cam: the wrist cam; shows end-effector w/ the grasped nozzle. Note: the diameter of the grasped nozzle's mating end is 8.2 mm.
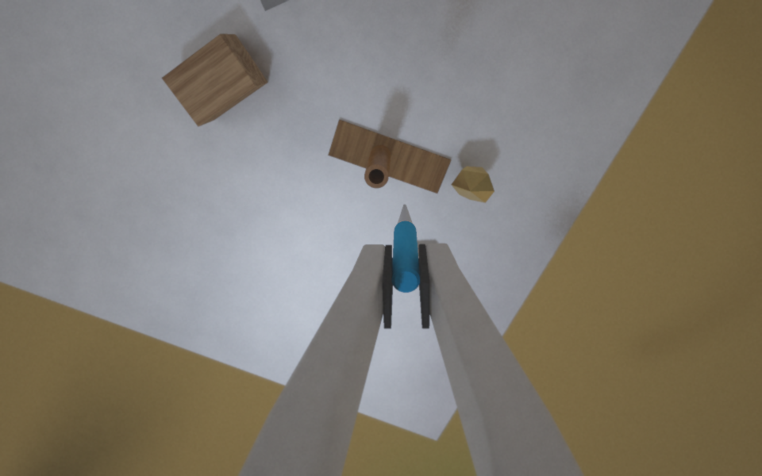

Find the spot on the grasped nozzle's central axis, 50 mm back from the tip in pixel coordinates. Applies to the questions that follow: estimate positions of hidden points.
(405, 246)

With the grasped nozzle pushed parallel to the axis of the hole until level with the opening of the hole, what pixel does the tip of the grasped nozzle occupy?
(404, 178)

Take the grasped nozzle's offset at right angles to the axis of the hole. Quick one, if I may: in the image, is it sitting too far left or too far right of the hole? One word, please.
right

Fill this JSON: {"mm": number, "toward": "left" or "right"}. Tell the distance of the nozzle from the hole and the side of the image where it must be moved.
{"mm": 16.4, "toward": "left"}

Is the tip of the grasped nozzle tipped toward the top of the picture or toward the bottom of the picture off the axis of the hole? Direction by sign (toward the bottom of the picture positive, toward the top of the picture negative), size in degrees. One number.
0

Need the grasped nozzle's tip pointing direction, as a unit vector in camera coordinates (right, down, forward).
[0.04, -0.37, 0.93]

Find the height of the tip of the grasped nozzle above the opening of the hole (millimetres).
51.7 mm

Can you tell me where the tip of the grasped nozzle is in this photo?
(404, 205)

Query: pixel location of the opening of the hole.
(376, 176)

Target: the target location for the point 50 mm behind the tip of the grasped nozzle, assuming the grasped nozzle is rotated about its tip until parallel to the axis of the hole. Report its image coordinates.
(405, 246)

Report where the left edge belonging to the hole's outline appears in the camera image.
(368, 176)
